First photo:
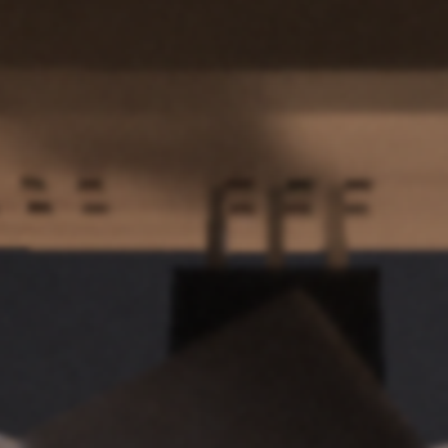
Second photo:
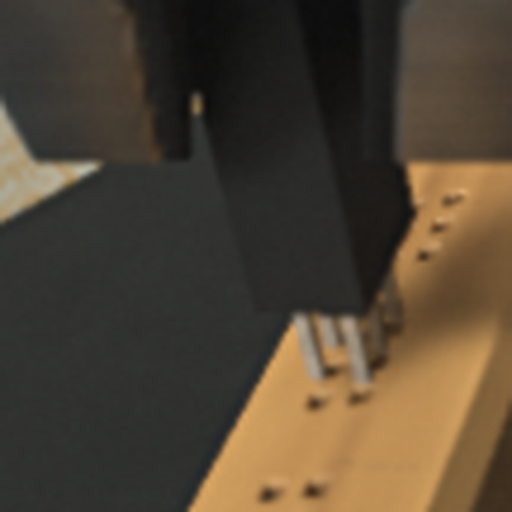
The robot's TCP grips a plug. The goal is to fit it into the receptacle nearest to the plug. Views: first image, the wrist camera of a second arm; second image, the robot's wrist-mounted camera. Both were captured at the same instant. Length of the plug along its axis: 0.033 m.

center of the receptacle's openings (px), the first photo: (297, 198)
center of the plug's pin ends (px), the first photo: (276, 209)
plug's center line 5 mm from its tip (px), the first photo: (276, 275)
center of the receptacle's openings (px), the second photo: (355, 364)
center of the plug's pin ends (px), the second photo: (357, 345)
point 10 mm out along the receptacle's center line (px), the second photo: (293, 255)
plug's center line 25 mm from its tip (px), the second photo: (286, 41)
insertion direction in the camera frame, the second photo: [0.42, 0.84, 0.35]
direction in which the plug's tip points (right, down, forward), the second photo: [0.18, 0.87, 0.46]
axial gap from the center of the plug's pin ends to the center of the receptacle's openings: 0.7 mm
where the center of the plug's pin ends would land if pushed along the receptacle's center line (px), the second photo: (361, 352)
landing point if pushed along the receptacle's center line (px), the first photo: (276, 198)
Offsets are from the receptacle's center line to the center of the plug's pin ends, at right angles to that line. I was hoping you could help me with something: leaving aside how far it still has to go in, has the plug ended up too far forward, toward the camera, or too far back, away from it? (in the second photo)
back
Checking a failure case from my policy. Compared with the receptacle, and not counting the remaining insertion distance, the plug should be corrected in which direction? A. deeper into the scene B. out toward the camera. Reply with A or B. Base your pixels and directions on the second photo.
B
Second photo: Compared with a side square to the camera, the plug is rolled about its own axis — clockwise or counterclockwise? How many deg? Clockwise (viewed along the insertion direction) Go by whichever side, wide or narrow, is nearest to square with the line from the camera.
clockwise, 27.0°
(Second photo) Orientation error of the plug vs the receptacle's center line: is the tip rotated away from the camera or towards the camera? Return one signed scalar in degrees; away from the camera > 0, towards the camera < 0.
8.9
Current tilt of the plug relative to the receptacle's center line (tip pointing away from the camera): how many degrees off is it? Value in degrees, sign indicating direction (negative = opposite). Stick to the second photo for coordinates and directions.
8.9
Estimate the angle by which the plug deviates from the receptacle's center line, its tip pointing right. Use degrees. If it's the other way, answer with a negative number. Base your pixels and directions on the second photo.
-12.4
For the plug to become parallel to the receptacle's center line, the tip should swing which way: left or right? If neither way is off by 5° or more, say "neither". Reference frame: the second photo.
right
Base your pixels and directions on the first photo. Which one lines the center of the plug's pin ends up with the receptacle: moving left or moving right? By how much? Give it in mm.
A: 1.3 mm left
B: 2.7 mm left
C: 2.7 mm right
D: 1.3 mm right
D
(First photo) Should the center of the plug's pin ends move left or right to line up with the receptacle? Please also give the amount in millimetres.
right, 1.3 mm
